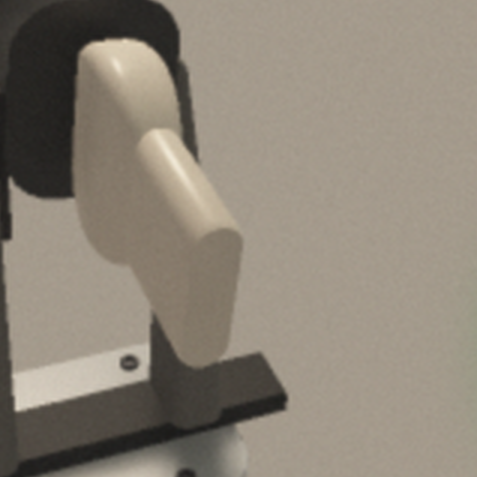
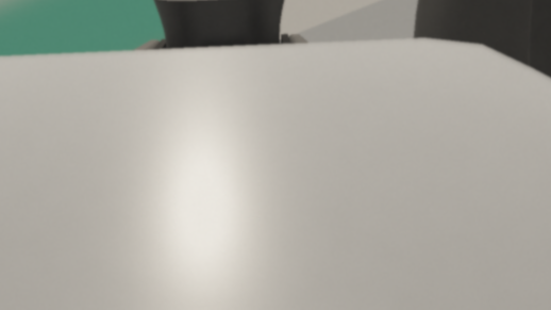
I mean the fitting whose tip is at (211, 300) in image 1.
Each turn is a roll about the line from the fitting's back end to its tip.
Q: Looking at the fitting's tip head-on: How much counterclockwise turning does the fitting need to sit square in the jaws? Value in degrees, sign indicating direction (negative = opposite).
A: 4
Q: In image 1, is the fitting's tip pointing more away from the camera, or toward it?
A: toward
